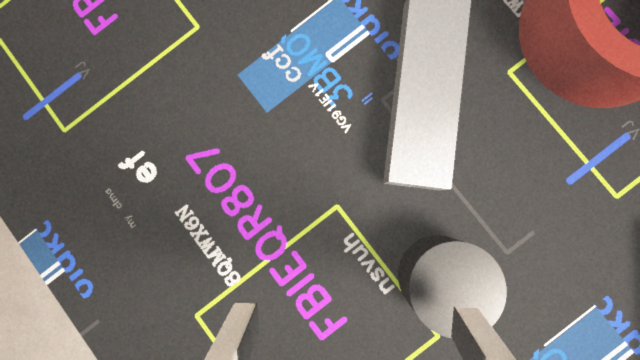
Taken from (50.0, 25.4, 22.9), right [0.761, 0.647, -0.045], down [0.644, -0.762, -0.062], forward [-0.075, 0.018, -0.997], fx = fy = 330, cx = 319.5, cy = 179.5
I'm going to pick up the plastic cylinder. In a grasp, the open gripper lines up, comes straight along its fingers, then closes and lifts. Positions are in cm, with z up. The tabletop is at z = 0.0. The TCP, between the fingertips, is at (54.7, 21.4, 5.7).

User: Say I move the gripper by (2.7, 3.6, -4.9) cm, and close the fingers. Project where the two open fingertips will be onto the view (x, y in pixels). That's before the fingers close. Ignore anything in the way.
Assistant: (342, 276) and (494, 278)

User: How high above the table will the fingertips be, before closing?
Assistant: 0.8 cm

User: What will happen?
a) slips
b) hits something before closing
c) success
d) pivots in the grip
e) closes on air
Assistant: c

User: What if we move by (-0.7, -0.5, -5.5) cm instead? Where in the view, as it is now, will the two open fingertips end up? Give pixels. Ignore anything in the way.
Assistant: (264, 288) and (410, 291)

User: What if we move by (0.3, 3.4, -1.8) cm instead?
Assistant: (309, 263) and (484, 266)

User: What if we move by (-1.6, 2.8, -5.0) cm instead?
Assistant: (285, 243) and (433, 245)

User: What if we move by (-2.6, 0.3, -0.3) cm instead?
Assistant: (226, 278) and (413, 281)

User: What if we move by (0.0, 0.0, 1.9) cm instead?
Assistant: (249, 331) and (467, 337)
